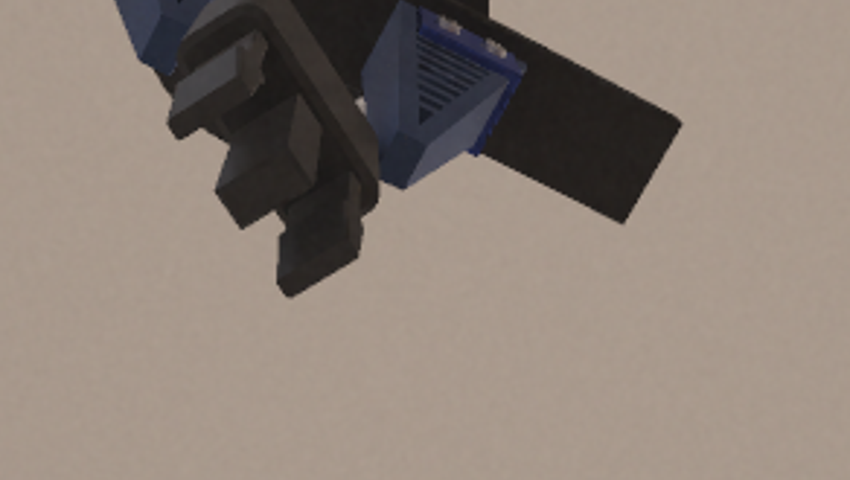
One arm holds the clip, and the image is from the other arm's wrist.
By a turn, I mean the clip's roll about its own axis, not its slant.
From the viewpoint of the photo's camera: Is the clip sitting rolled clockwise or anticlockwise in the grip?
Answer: Clockwise

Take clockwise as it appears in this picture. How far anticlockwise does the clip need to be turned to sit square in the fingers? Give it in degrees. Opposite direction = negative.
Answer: 30.6

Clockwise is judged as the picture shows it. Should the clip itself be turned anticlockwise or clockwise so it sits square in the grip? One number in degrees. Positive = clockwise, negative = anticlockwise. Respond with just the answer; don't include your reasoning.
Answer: -30.6

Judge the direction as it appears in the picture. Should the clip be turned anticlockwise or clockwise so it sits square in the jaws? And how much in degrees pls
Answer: Anticlockwise, 30.6 degrees
